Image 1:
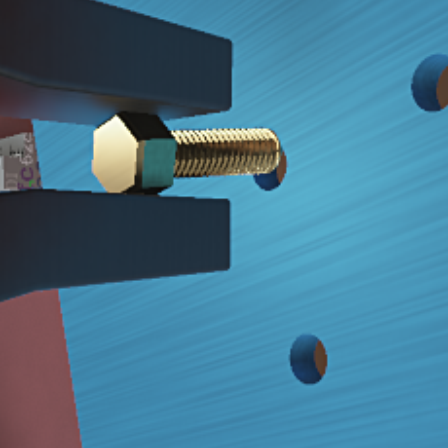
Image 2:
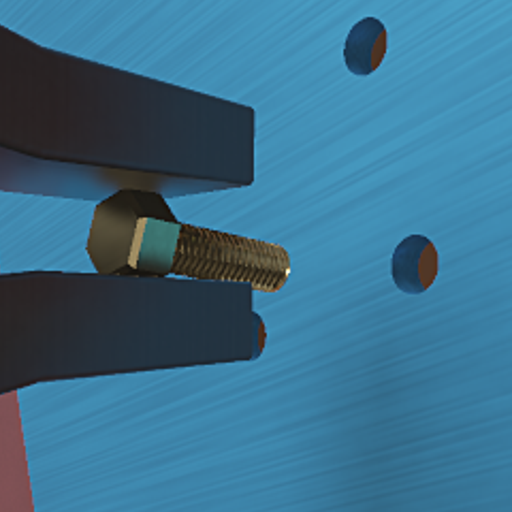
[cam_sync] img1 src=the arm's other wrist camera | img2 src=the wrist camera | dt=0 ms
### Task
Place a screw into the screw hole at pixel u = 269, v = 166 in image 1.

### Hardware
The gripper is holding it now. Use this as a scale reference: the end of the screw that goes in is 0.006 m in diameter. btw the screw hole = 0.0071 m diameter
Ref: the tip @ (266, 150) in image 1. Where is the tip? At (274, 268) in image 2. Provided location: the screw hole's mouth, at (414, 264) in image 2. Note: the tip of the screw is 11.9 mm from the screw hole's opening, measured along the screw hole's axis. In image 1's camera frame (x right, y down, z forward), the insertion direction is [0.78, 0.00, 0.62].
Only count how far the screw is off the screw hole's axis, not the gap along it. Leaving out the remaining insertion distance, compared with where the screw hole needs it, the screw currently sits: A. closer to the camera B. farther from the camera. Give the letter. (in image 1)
A
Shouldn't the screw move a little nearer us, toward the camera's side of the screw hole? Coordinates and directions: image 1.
No
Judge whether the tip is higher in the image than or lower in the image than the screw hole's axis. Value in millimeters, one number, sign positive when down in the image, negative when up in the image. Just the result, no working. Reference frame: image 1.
-2.1
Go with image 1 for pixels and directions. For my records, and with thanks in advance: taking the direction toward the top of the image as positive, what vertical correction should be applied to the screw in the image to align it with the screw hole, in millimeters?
-2.1 mm
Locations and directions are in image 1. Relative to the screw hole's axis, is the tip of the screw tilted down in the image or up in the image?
Up
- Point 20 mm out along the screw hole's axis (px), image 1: (161, 156)
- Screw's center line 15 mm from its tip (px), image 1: (176, 154)
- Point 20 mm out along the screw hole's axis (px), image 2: (294, 255)
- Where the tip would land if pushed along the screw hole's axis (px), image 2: (341, 273)
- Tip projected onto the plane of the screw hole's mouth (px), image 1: (329, 156)
